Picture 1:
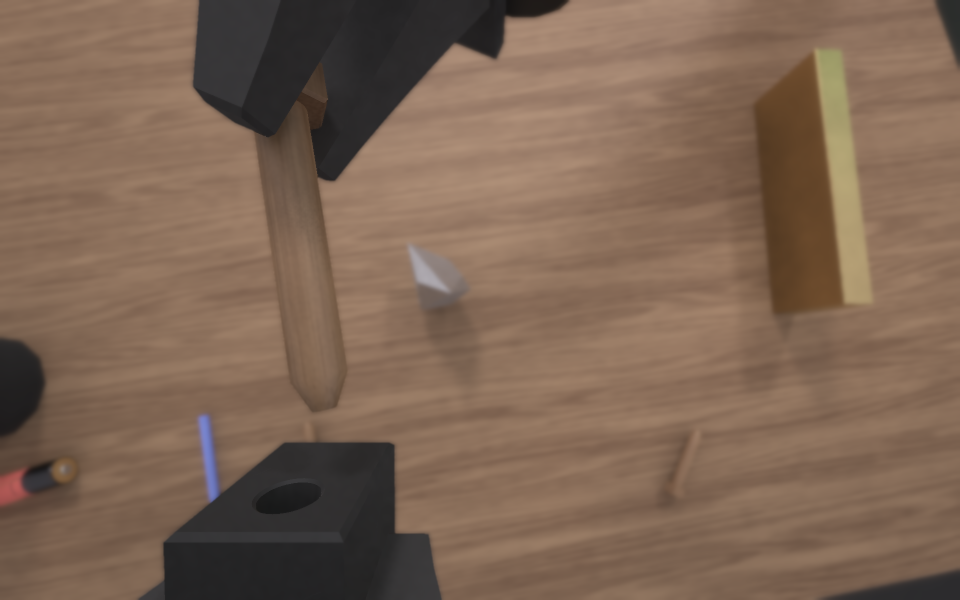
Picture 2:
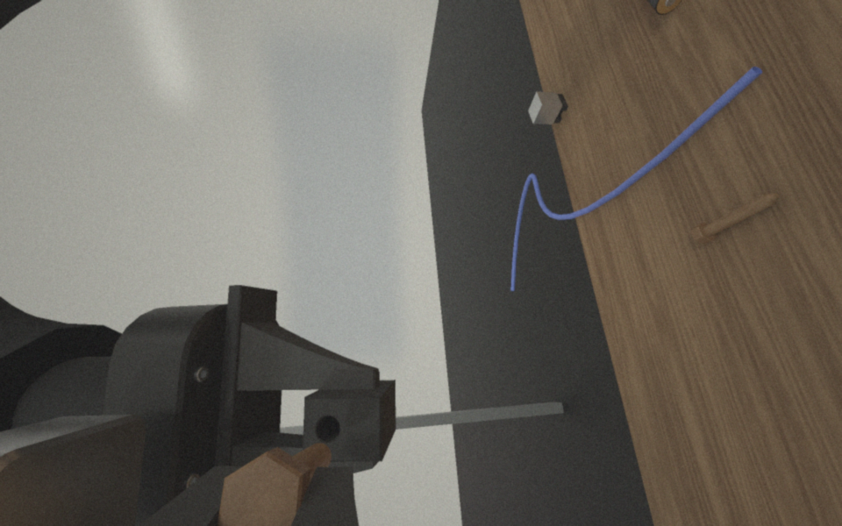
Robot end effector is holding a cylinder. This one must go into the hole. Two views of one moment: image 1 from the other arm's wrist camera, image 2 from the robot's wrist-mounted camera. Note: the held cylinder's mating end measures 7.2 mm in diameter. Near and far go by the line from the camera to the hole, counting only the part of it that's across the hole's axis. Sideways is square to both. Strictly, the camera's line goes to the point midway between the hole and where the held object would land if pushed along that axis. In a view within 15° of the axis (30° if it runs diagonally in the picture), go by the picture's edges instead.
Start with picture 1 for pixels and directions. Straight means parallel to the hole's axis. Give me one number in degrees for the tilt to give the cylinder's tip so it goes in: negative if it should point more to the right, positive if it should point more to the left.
+7°

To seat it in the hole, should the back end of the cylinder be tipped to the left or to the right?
right

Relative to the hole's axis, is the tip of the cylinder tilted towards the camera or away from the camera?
Towards

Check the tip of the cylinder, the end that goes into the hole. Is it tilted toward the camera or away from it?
Toward the camera

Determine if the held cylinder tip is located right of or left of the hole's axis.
Right

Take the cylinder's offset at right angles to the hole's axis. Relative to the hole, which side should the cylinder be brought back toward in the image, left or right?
Left

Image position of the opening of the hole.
(289, 494)

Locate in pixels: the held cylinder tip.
(324, 409)

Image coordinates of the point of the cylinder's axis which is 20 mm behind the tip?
(302, 261)

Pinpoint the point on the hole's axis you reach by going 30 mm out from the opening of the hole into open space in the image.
(284, 260)

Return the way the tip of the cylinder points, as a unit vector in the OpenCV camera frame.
[0.19, 0.98, -0.09]

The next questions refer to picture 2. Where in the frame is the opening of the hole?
(327, 429)

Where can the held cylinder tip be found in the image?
(320, 455)

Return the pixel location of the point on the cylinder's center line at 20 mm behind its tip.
(304, 468)

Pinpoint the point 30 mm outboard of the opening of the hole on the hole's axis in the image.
(286, 466)

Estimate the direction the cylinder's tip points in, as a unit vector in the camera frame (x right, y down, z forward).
[-0.08, 0.37, 0.93]

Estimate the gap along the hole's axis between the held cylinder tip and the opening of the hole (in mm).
10.6

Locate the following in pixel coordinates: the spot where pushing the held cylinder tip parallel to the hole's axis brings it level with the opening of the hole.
(332, 443)

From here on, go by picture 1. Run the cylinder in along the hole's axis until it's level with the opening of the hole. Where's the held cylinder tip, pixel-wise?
(326, 488)

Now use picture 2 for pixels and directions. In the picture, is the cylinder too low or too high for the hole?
It's too low in the picture.
